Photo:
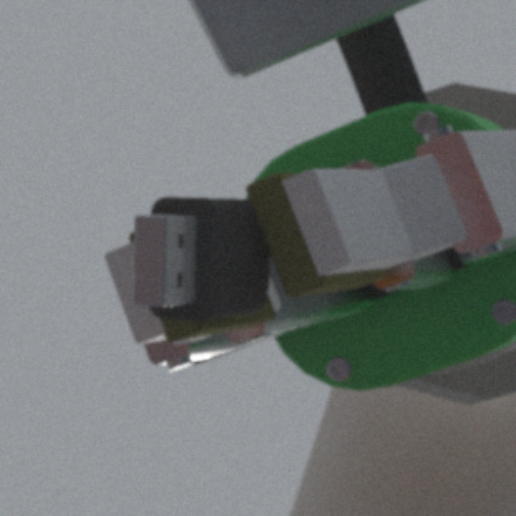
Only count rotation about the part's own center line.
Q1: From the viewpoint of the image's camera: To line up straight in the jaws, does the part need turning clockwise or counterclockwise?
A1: Counterclockwise
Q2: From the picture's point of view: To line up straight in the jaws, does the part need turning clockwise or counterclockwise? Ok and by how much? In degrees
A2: Counterclockwise, 23°
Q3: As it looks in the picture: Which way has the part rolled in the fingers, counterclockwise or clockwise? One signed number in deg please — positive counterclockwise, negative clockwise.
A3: -23
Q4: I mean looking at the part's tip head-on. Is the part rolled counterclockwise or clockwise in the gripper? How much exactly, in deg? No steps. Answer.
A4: Clockwise, 23°
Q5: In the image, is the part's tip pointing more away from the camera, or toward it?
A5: Toward
